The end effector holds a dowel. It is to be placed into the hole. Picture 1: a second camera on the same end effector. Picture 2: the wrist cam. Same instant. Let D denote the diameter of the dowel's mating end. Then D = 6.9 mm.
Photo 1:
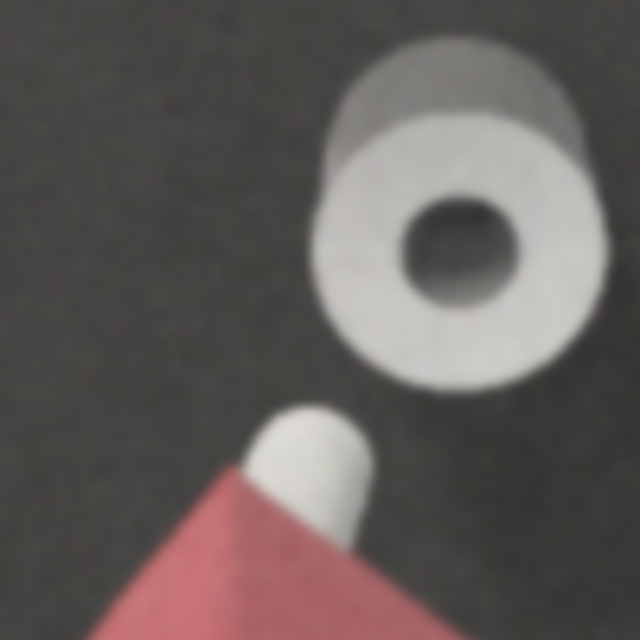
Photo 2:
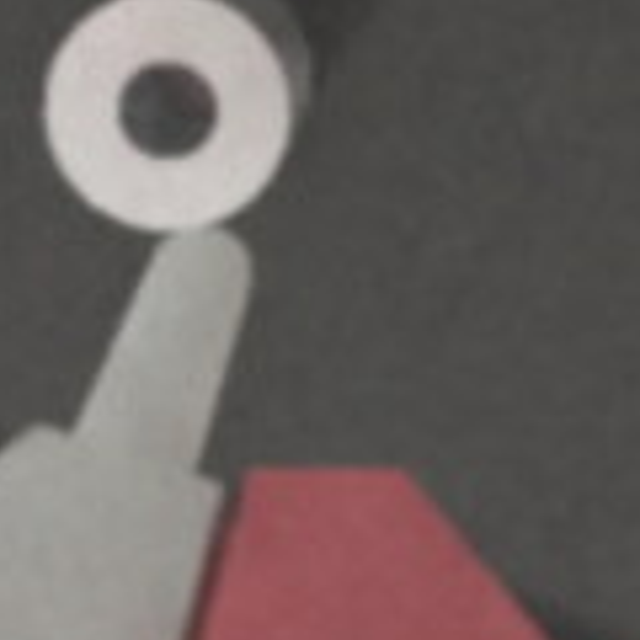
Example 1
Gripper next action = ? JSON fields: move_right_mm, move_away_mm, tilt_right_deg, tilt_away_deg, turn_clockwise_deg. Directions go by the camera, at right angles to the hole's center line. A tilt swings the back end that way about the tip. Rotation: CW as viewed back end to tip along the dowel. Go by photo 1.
{"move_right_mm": 8.9, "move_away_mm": -2.6, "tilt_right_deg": 5, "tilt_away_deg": 3, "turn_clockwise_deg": 0}

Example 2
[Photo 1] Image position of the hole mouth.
(460,252)

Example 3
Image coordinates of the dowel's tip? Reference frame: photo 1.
(313,461)

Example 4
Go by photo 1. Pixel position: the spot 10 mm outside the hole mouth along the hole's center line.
(462,300)

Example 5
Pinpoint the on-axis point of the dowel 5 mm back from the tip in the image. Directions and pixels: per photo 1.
(301,492)

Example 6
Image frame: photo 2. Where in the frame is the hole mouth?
(167,110)

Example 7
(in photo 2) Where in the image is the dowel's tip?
(203,268)

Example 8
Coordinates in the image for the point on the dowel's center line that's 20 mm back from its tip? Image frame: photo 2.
(159,384)

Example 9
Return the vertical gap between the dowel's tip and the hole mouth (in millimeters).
31

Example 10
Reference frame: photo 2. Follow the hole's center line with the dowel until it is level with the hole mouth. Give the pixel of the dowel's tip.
(253,176)

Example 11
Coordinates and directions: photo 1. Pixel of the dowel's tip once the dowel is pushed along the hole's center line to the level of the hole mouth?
(334,283)
